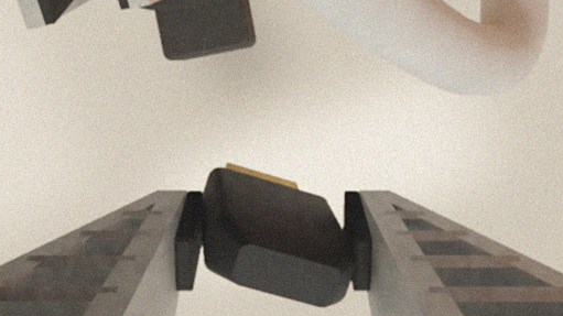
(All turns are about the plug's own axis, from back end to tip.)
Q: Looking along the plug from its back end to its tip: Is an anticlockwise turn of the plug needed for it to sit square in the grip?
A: Yes
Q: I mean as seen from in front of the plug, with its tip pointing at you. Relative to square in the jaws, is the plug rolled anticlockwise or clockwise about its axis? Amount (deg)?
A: Anticlockwise, 18 deg
